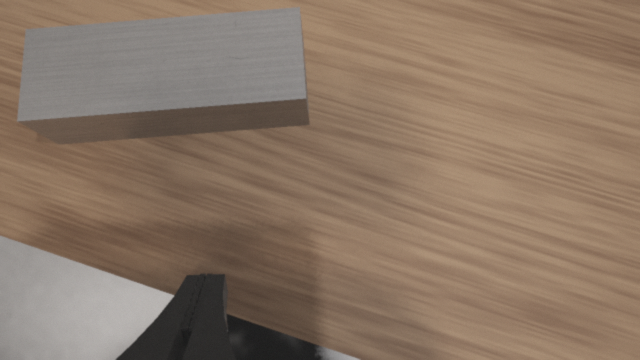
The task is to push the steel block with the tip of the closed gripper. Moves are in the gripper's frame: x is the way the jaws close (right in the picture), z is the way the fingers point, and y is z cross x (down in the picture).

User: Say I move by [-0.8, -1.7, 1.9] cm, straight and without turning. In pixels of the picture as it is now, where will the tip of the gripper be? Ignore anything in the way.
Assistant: [180, 177]

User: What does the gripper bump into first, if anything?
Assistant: Nothing
